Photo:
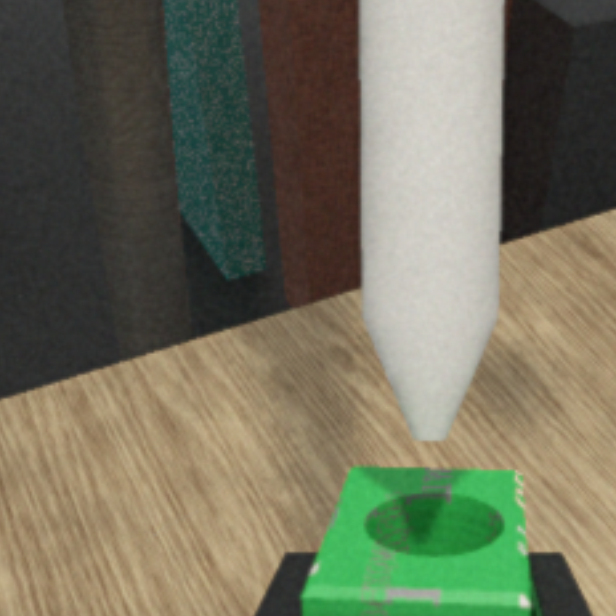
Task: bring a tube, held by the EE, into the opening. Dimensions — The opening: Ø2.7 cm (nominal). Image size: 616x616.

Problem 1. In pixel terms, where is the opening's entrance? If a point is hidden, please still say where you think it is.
(434, 522)

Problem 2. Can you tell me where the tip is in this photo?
(429, 438)

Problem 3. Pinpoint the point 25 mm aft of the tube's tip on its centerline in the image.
(430, 297)

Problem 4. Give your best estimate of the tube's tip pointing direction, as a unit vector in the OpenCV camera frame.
[0.00, 0.99, 0.17]

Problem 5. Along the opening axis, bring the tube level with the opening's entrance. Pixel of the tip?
(429, 527)

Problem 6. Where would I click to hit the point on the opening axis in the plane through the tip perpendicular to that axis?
(434, 434)

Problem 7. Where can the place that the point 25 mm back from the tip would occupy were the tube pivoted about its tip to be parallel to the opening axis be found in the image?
(429, 301)

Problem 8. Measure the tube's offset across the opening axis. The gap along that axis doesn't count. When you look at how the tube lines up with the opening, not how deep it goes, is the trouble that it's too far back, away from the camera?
No

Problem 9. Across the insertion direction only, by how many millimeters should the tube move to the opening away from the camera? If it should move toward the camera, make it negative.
+2.0 mm

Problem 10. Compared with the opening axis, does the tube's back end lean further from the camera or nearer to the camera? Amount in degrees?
16 deg further

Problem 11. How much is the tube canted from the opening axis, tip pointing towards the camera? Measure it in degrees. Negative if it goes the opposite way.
+16

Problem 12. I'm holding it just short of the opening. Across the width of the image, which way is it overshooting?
To the left.

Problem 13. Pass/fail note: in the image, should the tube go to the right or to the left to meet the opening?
To the right

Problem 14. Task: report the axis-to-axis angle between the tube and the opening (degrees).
16
